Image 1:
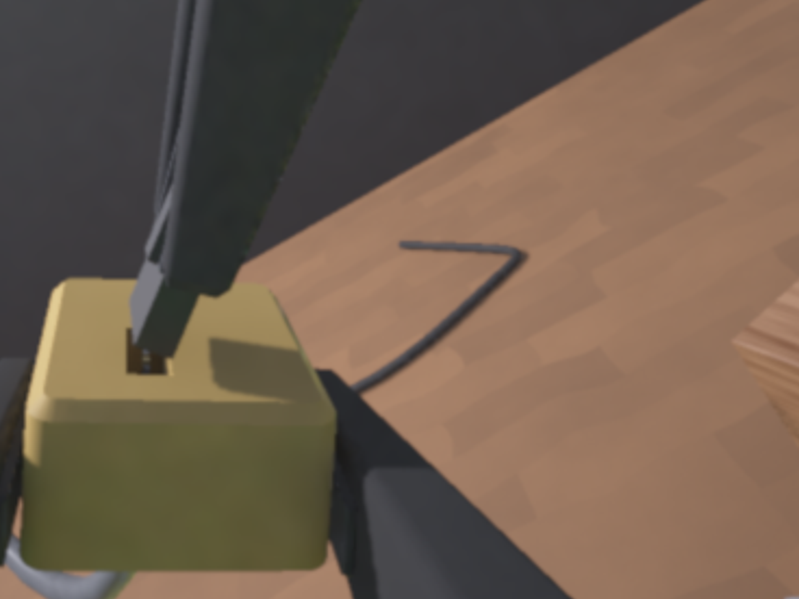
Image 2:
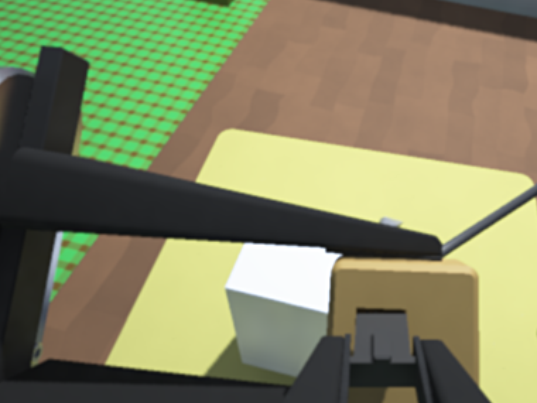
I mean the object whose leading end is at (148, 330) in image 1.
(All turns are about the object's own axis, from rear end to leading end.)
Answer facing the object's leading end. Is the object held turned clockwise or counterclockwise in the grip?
clockwise
